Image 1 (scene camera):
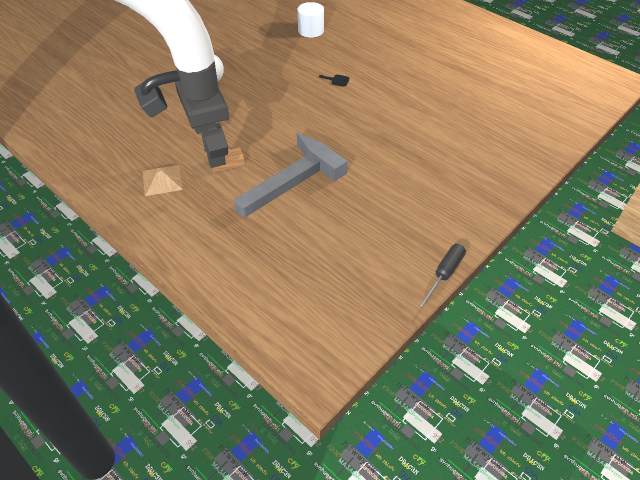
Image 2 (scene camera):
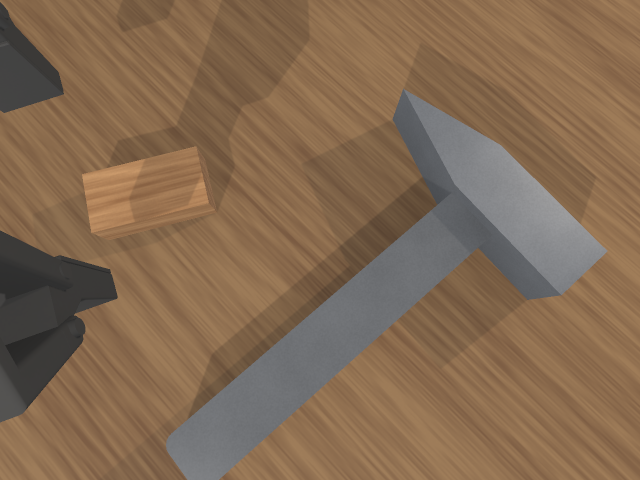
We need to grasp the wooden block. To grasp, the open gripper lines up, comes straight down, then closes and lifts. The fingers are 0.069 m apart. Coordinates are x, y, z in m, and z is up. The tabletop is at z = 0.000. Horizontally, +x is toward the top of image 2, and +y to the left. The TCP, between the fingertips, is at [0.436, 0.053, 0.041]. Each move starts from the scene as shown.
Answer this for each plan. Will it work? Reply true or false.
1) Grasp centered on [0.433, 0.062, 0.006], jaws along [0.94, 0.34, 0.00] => true
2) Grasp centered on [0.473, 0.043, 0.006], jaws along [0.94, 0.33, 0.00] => false
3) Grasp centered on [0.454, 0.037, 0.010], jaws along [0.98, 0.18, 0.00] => true
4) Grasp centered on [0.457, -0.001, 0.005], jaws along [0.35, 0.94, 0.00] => false
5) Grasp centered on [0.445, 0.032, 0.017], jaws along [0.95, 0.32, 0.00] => false
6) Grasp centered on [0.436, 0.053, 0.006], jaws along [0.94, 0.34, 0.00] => true
